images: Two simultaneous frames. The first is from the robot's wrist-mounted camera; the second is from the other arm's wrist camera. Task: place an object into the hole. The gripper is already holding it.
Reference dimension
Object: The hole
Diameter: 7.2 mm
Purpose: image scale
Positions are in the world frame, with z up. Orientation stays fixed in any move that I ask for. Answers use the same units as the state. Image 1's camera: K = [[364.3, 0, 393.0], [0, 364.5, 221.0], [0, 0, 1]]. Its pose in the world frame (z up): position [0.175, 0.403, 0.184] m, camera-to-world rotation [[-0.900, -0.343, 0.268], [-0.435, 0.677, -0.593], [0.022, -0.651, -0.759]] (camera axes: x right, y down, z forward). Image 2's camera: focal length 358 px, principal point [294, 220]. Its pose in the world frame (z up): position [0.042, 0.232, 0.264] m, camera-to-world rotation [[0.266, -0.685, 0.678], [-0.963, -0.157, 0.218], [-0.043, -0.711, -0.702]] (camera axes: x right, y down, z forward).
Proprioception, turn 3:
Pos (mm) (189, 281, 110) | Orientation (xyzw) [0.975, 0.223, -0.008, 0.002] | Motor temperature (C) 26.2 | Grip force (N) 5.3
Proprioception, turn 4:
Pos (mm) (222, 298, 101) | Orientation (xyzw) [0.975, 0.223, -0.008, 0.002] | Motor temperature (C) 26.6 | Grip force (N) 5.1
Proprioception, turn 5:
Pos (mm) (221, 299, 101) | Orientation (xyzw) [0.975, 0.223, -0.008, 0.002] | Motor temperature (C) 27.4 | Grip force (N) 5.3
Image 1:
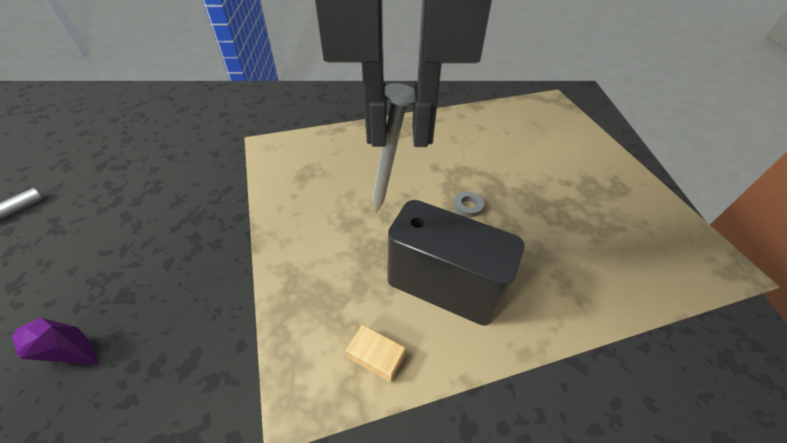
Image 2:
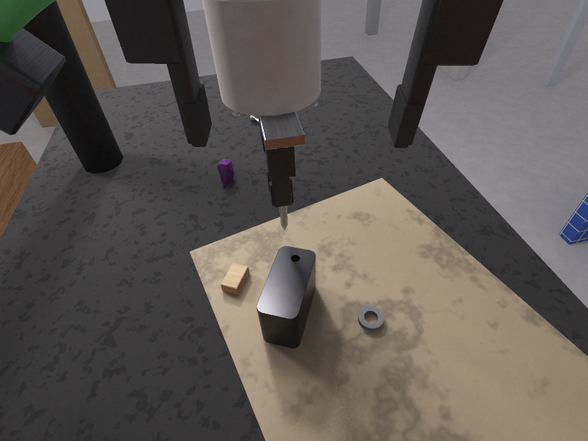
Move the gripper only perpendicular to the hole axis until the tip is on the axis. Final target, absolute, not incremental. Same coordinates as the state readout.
(204, 286, 101)
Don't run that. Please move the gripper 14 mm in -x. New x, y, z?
(207, 299, 101)
